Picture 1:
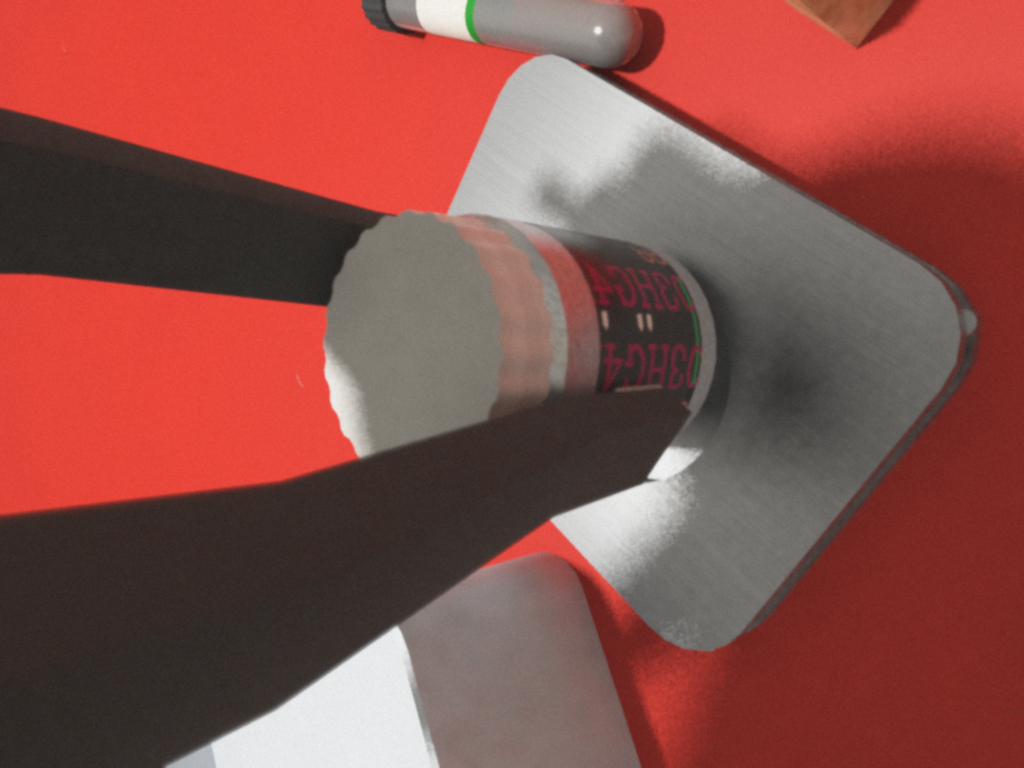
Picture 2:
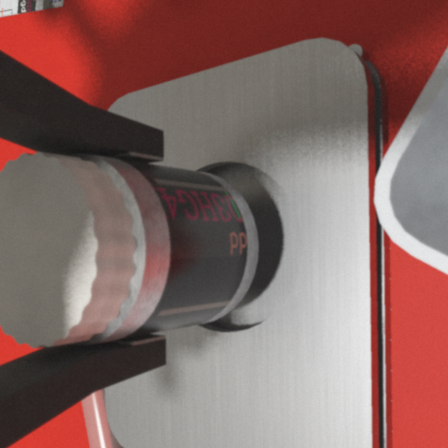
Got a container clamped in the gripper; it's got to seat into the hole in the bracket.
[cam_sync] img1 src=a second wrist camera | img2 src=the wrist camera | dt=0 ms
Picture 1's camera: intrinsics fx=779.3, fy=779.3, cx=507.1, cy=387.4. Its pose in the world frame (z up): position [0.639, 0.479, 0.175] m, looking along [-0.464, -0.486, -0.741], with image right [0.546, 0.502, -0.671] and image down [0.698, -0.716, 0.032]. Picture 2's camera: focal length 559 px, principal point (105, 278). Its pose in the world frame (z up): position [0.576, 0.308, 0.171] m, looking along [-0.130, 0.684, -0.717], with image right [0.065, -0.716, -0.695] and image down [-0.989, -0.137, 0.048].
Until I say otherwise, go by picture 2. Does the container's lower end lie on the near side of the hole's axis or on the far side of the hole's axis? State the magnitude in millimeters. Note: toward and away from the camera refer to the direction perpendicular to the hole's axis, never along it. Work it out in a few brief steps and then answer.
Picture 2: leading end at (193, 248), hole at (220, 247)
Picture 1: leading end at (624, 349), hole at (625, 371)
Let g be the gap along the axis, d the offset away from picture 2's camera, and s the offset downward in picture 2
s ≈ 0.1 mm
In picture 2 it looks 8.5 mm out along the axis: 0.54 g + 0.84 d = 8.5
In picture 1 it looks 0.1 mm out along the axis: 0.55 g - 0.52 d + 0.65 s = 0.1
Solving: g = 6.0 mm, d = 6.3 mm
So: 6.3 mm to the far side
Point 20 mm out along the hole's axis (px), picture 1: (575, 372)
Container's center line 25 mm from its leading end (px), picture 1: (556, 349)
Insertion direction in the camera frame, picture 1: [0.67, -0.03, 0.74]
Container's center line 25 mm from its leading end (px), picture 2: (142, 249)
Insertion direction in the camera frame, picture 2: [0.69, -0.05, 0.72]
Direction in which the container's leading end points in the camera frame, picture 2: [0.69, -0.05, 0.72]
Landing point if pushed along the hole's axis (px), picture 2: (203, 248)
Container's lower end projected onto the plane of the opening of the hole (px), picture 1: (638, 349)
